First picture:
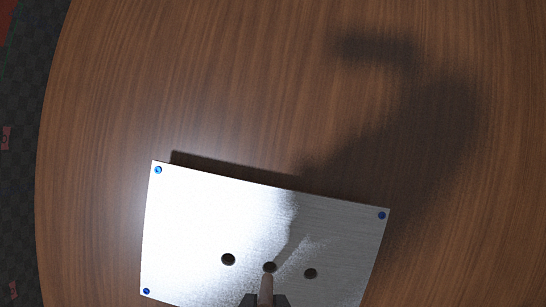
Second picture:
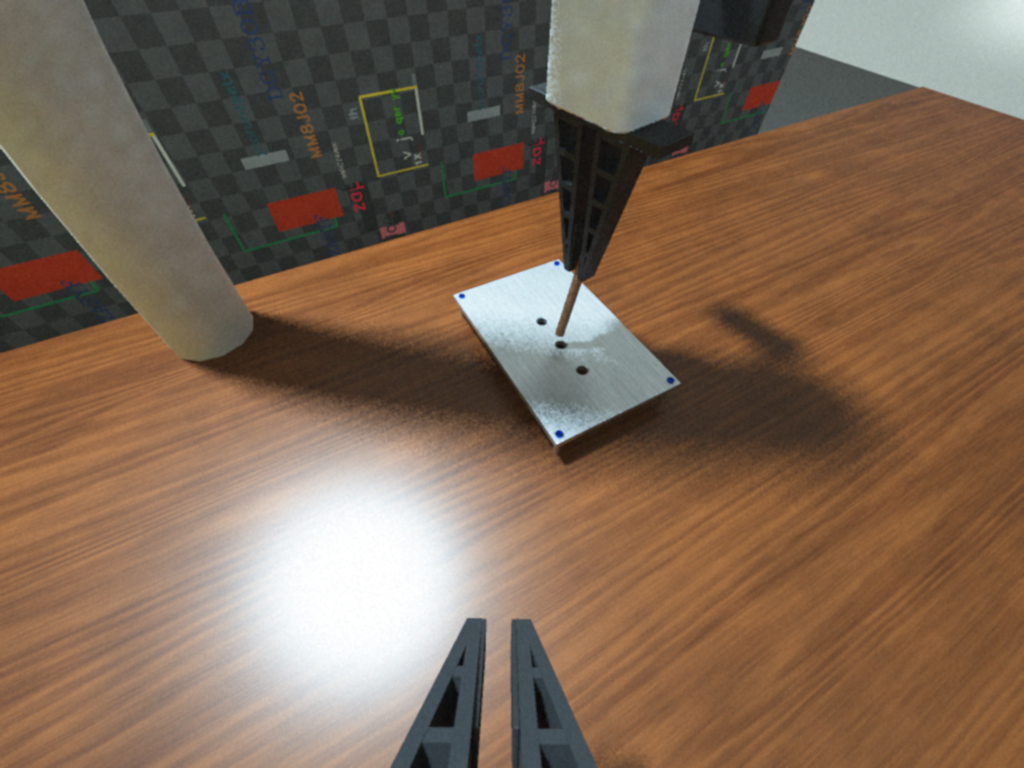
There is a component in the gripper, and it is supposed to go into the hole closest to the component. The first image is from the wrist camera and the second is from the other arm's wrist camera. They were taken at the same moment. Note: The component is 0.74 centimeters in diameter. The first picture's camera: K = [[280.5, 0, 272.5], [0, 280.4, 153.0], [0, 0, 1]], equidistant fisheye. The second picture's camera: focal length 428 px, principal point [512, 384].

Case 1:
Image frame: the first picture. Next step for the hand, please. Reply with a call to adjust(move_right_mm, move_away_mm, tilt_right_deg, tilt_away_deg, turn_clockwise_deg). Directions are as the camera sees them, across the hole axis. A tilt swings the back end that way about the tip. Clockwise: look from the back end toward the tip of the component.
adjust(1.6, -2.1, 1, 15, 0)
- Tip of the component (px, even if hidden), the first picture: [267, 277]
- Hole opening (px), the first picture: [269, 267]
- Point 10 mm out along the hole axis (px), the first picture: [269, 274]
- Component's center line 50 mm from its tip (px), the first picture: [265, 299]
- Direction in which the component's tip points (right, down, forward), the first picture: [0.00, 0.21, 0.98]
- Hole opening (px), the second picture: [561, 344]
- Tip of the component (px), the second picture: [559, 334]
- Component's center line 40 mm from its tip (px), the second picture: [574, 289]
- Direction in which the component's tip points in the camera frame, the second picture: [-0.20, 0.73, 0.65]
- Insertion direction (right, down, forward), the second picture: [-0.01, 0.61, 0.79]
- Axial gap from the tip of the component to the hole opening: 11.1 mm
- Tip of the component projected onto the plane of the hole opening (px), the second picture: [557, 344]
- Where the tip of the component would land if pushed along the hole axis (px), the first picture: [267, 270]
